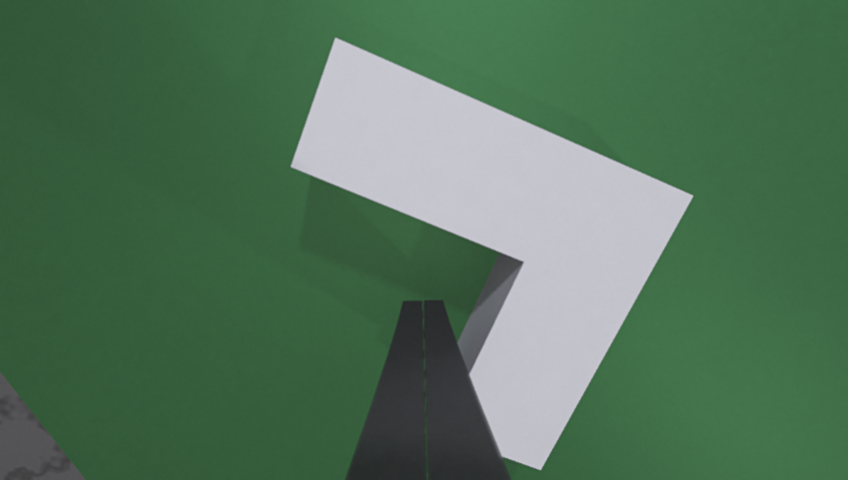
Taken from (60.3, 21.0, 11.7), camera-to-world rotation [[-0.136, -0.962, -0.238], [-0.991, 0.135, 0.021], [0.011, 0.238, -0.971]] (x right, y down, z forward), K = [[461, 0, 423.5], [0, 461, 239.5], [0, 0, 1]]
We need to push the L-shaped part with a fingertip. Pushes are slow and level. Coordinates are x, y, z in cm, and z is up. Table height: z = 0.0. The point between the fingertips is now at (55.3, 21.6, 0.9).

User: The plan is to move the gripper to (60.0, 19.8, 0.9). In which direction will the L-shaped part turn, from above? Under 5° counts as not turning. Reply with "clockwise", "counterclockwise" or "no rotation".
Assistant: clockwise
